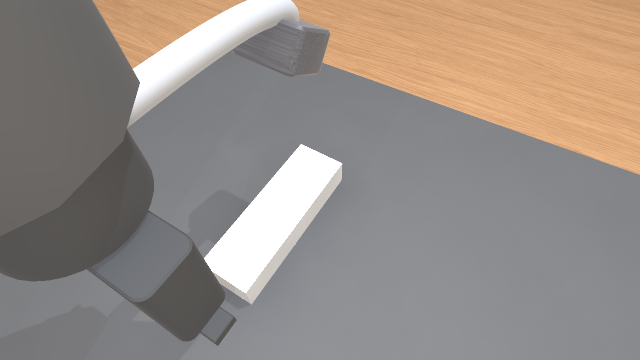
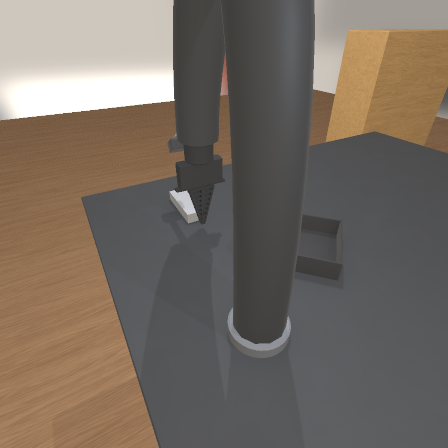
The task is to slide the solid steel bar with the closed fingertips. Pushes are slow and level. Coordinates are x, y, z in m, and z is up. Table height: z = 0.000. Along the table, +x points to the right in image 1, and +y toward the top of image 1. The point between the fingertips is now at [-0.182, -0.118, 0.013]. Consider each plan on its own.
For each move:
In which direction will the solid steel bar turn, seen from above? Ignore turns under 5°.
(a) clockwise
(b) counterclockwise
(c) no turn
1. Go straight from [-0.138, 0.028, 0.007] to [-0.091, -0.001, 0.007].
a
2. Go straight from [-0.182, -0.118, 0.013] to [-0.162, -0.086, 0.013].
c
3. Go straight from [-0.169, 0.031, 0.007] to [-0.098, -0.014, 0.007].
a
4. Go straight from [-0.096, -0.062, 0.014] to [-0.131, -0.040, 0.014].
c
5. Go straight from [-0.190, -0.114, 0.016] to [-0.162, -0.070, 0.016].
c
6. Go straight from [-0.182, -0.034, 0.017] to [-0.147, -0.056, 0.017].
b
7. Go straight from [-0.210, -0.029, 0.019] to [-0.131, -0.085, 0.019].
b
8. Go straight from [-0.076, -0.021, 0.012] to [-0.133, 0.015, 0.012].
b
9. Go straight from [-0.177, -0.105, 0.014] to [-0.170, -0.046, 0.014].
a
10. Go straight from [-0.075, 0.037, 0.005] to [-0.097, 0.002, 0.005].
c
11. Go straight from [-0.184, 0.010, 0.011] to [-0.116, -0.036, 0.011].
a
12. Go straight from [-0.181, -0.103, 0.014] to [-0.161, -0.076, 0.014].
c
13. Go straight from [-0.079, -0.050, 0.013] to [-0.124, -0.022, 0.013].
b
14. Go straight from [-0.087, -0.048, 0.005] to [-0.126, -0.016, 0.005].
b
